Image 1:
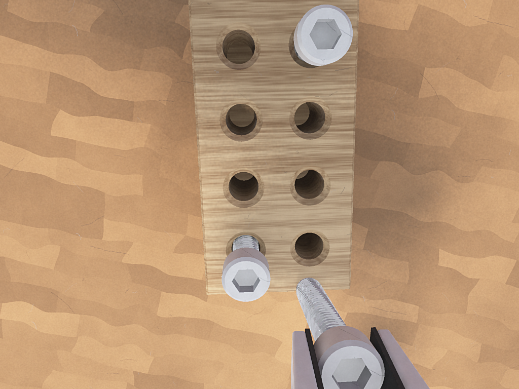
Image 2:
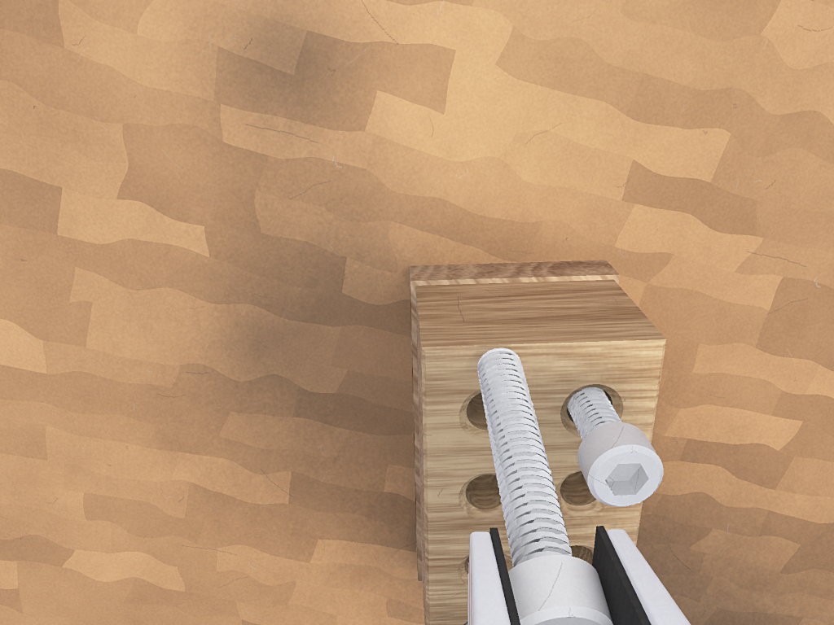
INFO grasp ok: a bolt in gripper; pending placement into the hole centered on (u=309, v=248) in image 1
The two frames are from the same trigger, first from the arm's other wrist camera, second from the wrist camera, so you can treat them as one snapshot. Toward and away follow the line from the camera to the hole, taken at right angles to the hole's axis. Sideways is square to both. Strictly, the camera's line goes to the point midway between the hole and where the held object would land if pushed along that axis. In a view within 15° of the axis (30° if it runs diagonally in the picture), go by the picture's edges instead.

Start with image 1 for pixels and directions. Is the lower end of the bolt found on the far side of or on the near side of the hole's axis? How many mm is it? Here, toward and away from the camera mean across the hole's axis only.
Far side, 14 mm
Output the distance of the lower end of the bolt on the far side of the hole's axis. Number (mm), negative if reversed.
14
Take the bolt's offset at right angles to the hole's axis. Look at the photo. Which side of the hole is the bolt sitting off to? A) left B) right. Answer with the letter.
A
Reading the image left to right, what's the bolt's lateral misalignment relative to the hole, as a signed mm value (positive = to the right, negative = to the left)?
-6 mm
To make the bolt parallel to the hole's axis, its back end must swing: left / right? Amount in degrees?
Left, 3°
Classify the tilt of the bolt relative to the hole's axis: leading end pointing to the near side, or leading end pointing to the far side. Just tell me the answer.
Far side
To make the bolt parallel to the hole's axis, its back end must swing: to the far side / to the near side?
Far side
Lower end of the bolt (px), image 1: (308, 289)
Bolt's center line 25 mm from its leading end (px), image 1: (320, 313)
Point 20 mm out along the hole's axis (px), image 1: (319, 270)
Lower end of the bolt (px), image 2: (498, 364)
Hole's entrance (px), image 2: (490, 415)
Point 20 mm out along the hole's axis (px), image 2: (503, 466)
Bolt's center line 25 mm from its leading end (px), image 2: (516, 445)
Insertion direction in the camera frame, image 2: [-0.03, -0.40, 0.92]
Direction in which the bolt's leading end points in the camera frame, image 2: [-0.04, -0.56, 0.83]
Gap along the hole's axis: 3 mm
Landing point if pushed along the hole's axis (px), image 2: (496, 357)
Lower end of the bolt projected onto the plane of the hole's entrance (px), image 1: (307, 285)
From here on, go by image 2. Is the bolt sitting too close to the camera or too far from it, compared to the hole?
Too close
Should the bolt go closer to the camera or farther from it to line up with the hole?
Farther
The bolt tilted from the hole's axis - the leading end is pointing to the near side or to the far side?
Near side
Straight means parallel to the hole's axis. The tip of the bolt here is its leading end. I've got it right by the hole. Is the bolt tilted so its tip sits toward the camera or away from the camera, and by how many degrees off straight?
Tip toward the camera, 10°
